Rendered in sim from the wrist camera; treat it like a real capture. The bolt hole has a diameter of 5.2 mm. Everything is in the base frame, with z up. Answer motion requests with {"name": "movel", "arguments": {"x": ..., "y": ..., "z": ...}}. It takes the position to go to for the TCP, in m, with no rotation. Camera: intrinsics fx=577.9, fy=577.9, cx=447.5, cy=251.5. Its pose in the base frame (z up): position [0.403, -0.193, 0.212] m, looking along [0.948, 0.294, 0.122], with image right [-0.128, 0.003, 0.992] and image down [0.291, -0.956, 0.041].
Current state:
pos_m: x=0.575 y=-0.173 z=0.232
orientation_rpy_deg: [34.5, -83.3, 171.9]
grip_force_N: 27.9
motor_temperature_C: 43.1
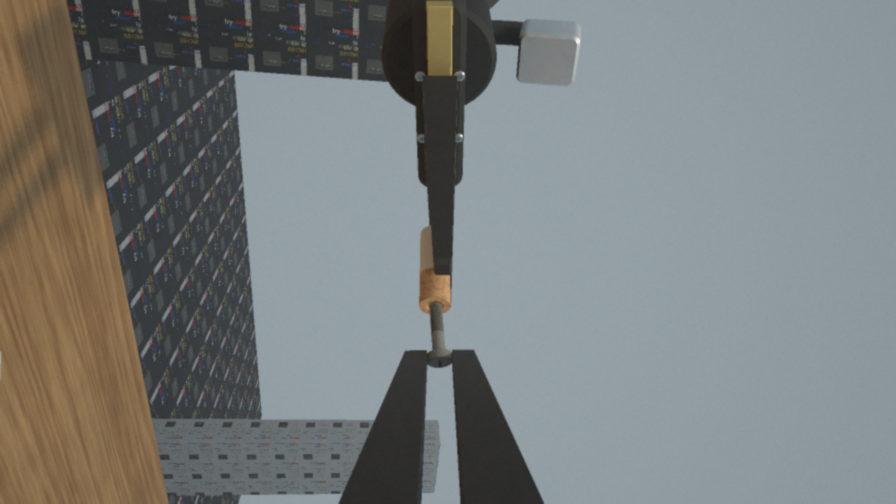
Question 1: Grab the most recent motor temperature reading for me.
43.1 C
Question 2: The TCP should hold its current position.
{"name": "movel", "arguments": {"x": 0.575, "y": -0.173, "z": 0.232}}
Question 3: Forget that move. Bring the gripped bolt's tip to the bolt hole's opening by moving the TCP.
{"name": "movel", "arguments": {"x": 0.592, "y": -0.170, "z": 0.234}}
